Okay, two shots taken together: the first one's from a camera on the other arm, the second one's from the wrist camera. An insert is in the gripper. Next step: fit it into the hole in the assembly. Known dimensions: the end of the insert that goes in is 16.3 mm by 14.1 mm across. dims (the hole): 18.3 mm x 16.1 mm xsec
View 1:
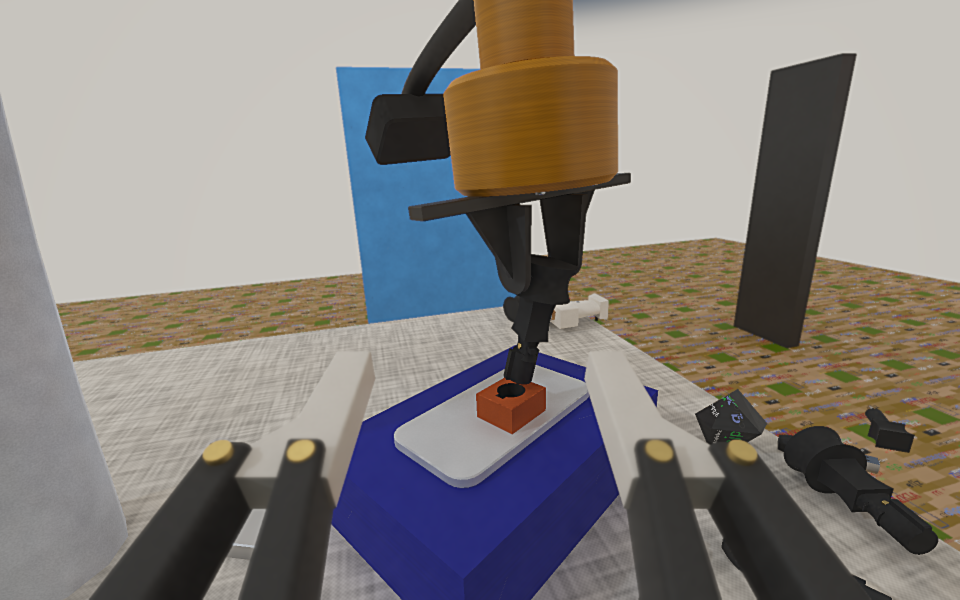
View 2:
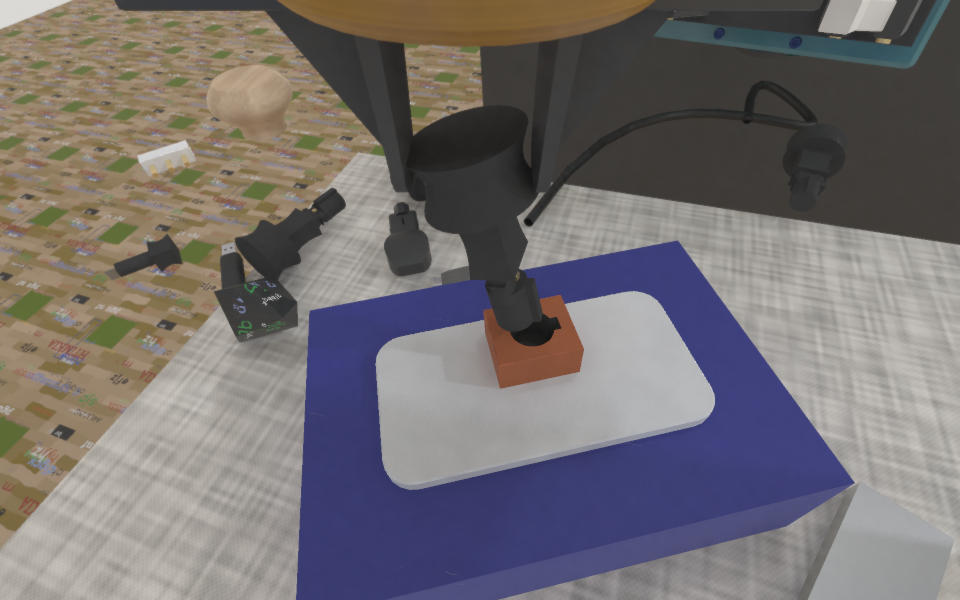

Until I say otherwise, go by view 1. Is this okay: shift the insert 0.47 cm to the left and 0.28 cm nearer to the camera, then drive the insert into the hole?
No. Tilt the insert's top 13 deg to the left and 2 deg nearer to the camera, pivoting on its tip. Turn it 28 deg anticlockwise, as seen from its top. Then make that move, and guide it straight in.
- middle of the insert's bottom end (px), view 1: (519, 378)
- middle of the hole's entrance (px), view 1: (511, 390)
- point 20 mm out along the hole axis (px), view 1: (510, 357)
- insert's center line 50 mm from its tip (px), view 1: (538, 293)
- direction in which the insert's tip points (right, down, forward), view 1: [-0.18, 0.95, 0.27]
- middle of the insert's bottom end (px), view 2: (516, 317)
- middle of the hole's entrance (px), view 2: (531, 328)
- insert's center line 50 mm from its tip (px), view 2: (481, 195)
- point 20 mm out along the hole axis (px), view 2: (533, 291)
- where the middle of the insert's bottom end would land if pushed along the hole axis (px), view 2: (516, 326)
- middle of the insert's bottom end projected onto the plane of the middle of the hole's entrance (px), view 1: (519, 387)
